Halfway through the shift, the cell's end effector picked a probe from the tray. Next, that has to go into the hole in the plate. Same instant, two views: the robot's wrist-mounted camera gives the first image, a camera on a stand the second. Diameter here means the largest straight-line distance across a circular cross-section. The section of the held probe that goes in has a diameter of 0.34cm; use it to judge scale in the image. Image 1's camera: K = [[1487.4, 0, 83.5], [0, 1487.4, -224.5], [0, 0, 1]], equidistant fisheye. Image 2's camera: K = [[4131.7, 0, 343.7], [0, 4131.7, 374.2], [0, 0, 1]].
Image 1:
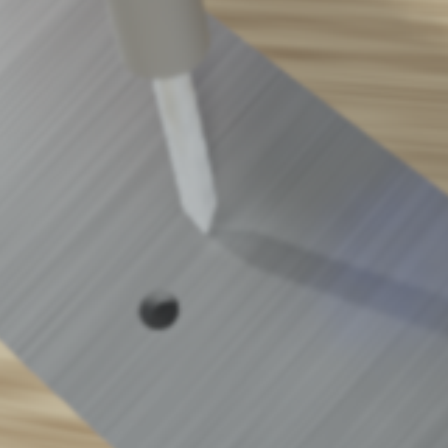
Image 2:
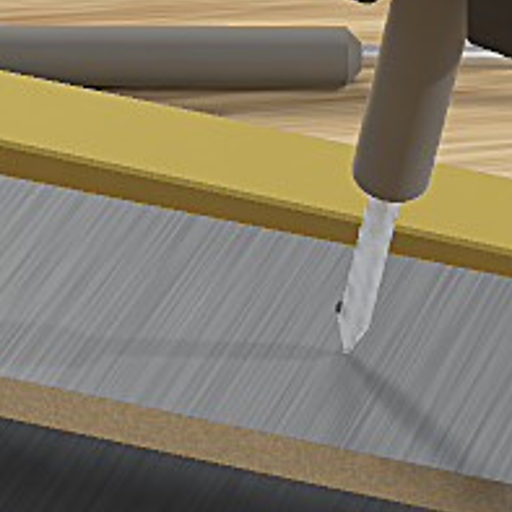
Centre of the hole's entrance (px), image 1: [159, 310]
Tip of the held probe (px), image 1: [205, 230]
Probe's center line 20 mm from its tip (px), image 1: [178, 109]
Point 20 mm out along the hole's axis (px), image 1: [112, 265]
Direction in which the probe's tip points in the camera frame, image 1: [0.18, 0.78, 0.60]
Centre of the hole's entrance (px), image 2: [353, 309]
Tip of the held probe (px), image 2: [346, 351]
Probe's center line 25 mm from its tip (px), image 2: [384, 199]
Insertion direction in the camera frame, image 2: [-0.06, 0.85, 0.52]
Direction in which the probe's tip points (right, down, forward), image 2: [-0.16, 0.63, 0.76]
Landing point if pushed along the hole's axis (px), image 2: [346, 353]
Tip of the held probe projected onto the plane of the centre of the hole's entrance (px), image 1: [206, 231]
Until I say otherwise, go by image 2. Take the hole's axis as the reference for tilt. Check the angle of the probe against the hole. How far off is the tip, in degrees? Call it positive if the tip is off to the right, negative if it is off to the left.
-6.6°
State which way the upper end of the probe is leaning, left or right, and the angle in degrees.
Right, 6.6 degrees
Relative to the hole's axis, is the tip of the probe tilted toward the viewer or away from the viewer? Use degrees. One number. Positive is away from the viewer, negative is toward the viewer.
18.8
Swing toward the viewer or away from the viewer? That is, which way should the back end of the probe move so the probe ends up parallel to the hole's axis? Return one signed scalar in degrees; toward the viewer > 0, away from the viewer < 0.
-18.8
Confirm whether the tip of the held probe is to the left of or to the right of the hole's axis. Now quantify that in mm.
0.5 mm left
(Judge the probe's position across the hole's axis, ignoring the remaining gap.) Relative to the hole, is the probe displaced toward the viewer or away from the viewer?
Toward the viewer
